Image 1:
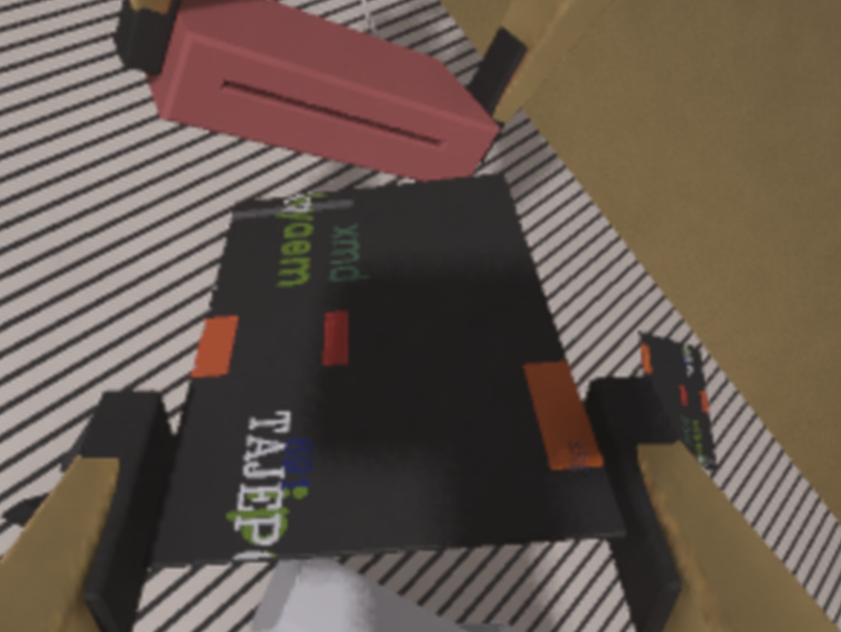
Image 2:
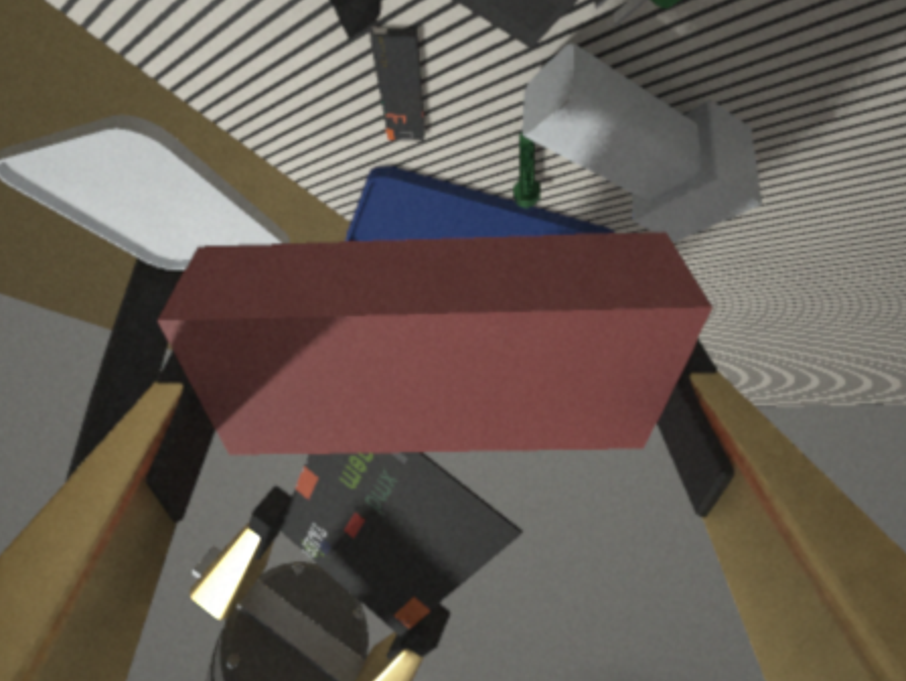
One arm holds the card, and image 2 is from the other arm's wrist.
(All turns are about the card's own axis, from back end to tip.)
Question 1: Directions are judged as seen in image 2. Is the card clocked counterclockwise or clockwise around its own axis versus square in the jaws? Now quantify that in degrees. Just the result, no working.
5° clockwise
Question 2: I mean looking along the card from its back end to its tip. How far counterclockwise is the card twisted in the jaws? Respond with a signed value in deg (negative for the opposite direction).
5
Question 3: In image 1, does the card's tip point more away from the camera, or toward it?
away
